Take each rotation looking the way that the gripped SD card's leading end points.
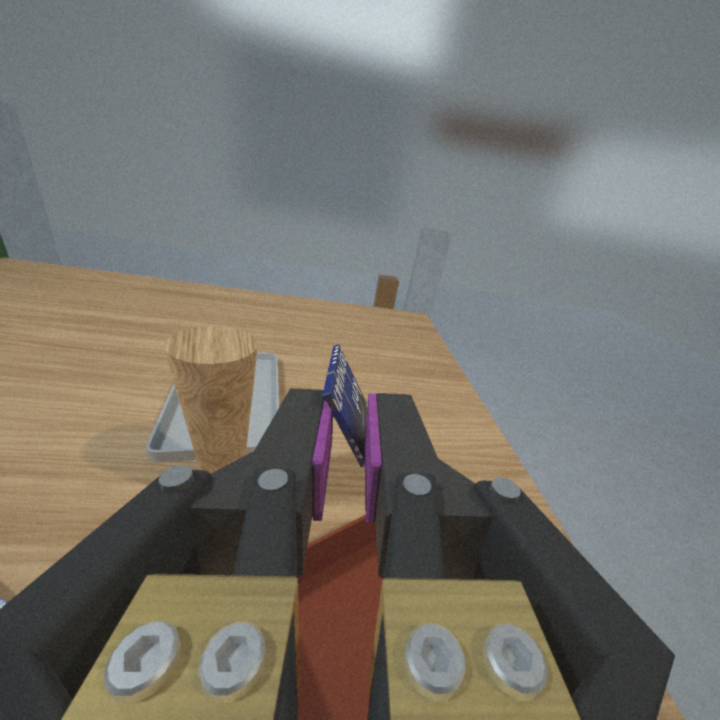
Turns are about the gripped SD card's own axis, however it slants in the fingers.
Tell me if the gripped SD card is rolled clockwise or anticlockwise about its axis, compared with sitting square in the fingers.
Anticlockwise
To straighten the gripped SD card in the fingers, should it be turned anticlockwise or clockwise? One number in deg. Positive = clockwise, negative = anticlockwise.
26
